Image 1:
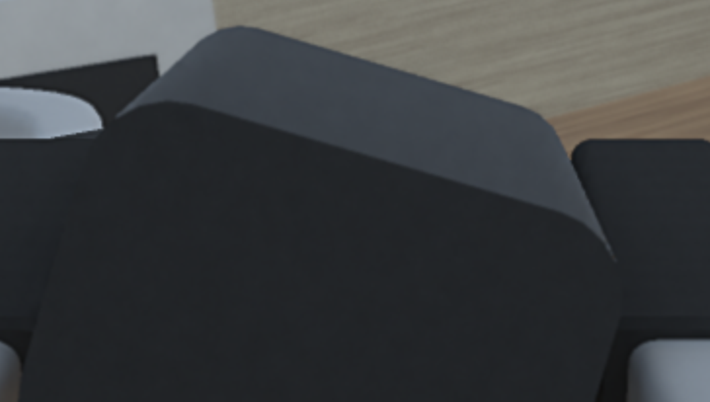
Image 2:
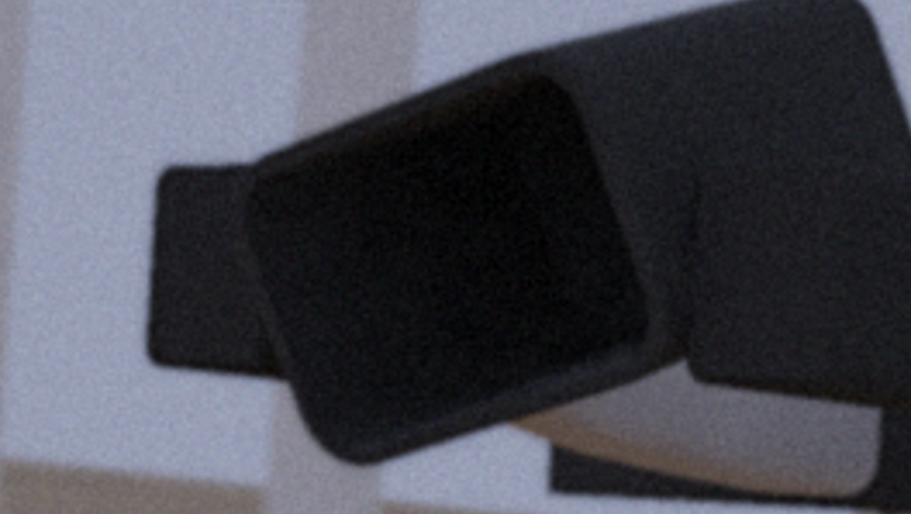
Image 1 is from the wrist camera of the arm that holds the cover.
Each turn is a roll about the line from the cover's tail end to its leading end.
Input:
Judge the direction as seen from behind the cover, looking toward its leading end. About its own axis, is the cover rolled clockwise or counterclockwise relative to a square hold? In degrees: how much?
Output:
clockwise, 17 degrees
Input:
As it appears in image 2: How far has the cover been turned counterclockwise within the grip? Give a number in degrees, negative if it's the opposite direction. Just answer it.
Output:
+17
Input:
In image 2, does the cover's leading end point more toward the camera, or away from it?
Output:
toward
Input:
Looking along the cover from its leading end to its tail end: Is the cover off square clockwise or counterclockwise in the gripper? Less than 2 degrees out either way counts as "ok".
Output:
counterclockwise
